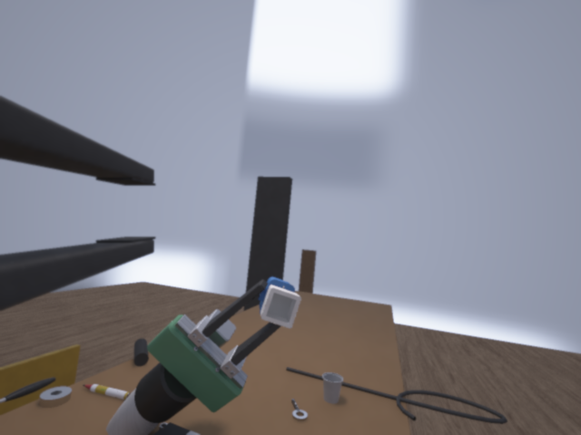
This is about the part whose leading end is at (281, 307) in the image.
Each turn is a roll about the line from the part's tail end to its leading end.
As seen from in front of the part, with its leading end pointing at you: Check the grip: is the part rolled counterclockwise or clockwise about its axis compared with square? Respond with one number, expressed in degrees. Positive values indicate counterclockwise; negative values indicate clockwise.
25.9
